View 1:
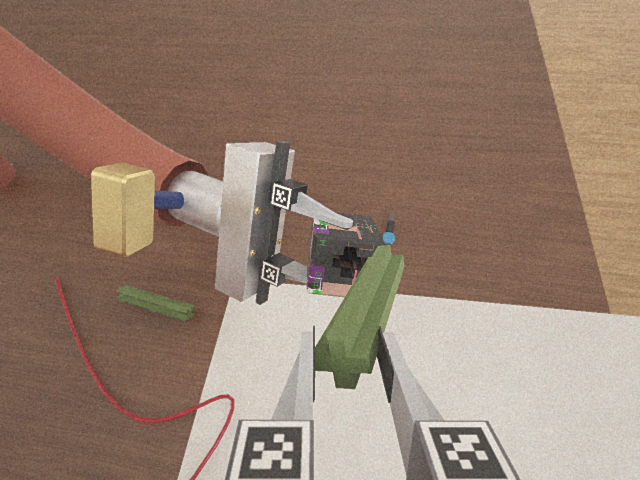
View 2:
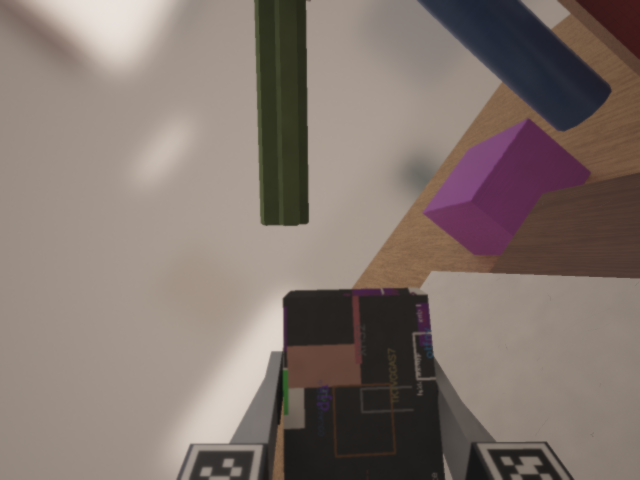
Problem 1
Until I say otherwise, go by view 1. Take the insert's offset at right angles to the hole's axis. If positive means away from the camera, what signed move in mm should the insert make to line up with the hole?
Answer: +7.8 mm
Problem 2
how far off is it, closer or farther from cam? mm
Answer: closer, 7.8 mm
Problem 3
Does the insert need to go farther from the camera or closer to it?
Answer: Farther from the camera, by 7.8 mm.
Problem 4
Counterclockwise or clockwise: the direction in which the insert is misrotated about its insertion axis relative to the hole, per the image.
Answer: counterclockwise
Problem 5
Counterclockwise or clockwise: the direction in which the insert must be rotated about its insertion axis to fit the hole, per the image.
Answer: clockwise
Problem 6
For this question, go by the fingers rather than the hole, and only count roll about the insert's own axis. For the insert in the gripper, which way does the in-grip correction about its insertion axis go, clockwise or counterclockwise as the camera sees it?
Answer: clockwise
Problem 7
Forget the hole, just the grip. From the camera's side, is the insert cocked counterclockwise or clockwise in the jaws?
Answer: counterclockwise
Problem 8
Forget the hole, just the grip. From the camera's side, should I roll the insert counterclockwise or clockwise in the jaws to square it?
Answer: clockwise
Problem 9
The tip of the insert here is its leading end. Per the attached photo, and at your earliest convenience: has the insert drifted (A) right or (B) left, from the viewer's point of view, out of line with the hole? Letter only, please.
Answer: A
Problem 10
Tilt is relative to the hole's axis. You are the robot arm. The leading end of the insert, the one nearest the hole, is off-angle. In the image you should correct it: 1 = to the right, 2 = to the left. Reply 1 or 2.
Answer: 2
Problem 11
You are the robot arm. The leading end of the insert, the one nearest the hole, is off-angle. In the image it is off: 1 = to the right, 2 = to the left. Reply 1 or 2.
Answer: 1
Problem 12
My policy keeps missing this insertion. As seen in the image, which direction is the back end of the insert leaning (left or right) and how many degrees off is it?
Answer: Left, 17 degrees
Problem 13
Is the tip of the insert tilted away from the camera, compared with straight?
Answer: Yes
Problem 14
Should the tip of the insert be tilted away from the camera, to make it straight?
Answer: No
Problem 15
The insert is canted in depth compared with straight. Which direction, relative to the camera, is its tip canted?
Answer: Away from the camera
